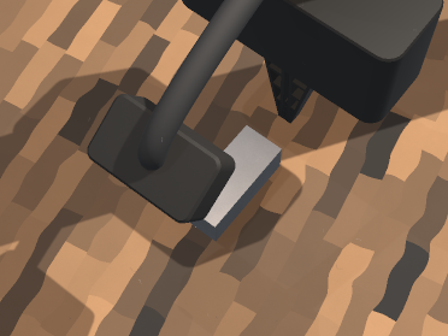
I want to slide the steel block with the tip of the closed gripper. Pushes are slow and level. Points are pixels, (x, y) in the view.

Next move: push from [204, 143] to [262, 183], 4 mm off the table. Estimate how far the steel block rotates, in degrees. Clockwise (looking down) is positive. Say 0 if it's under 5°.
48
